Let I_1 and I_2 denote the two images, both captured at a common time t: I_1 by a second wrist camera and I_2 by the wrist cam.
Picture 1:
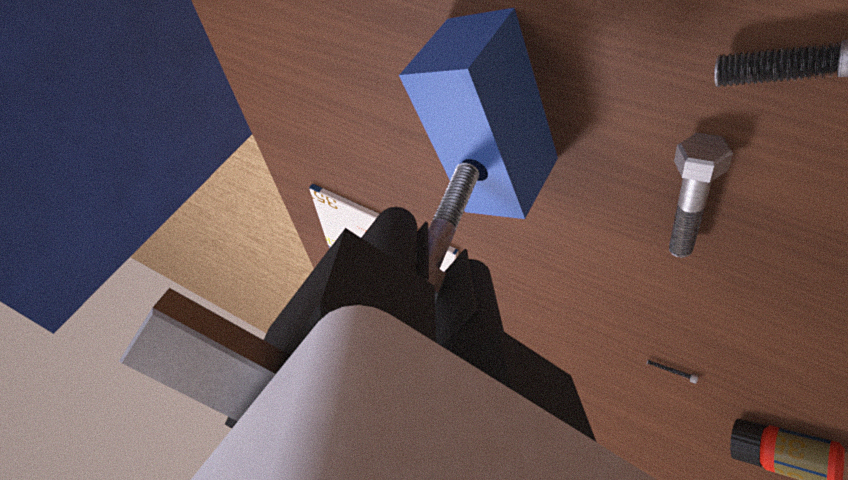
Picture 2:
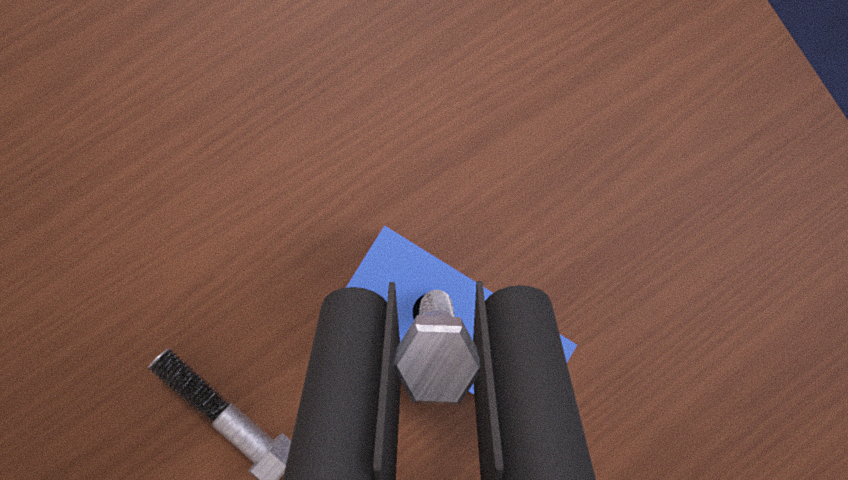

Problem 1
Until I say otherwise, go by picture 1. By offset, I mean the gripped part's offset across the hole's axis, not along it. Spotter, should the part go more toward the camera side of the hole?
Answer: Yes

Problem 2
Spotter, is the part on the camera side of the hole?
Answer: No

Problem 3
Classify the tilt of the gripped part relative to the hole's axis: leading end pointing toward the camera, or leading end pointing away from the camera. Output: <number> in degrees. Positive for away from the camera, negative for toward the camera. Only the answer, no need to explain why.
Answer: +4

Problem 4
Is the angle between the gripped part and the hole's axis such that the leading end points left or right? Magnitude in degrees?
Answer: left, 7°

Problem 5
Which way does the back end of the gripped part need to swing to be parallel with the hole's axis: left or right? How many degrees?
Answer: left, 7°
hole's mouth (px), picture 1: (474, 170)
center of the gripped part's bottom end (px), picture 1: (467, 171)
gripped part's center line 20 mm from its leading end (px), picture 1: (447, 217)
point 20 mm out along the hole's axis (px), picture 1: (445, 214)
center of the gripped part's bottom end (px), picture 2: (436, 305)
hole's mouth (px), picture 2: (431, 312)
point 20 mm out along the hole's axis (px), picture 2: (441, 323)
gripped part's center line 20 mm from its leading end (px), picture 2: (436, 324)
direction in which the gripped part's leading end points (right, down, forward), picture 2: [0.02, -0.07, 1.00]
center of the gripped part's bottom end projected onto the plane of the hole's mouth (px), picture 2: (436, 304)
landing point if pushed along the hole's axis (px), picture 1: (468, 169)

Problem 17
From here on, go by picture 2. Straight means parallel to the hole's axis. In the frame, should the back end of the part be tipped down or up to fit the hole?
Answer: up

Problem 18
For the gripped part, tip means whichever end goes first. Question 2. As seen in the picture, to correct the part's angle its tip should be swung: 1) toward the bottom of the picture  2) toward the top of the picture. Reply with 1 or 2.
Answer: 1

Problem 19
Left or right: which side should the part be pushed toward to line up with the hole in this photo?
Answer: left
